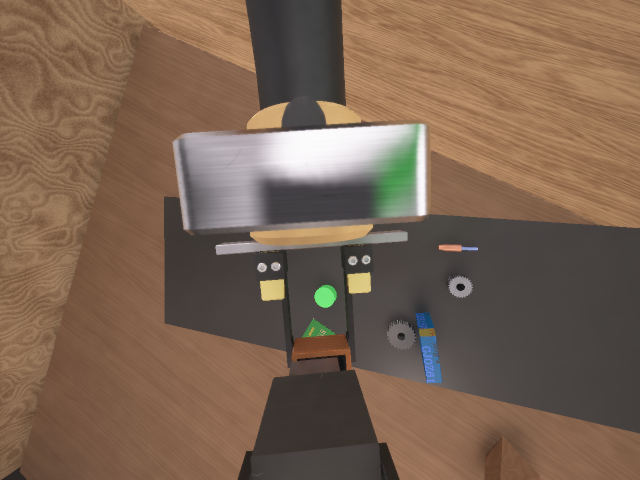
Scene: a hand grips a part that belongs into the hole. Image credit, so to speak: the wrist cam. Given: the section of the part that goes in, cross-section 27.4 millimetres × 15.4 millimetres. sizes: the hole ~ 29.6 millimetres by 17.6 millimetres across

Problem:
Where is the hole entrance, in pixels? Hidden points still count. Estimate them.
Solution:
(322, 371)
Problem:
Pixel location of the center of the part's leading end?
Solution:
(315, 371)
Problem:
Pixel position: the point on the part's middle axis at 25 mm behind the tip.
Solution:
(315, 398)
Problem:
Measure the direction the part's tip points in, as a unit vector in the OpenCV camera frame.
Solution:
[-0.05, -0.01, 1.00]
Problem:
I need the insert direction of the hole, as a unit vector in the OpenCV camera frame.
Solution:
[-0.04, -0.01, 1.00]
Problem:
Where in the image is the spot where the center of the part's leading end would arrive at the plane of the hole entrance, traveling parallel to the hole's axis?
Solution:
(315, 370)
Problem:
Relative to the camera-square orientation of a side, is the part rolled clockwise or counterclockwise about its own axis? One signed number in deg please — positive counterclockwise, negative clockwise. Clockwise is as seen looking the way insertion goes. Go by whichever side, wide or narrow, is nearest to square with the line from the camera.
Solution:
2.9
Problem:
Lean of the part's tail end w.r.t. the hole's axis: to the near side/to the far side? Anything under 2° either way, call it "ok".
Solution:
ok
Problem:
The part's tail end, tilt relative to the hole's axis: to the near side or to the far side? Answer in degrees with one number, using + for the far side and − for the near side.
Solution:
-0.1
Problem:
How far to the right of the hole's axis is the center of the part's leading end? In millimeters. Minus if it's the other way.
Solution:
-4
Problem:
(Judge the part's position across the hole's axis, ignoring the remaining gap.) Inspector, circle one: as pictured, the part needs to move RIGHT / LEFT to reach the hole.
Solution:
Right
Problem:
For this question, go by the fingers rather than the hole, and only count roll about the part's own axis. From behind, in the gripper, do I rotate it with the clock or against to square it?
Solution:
with
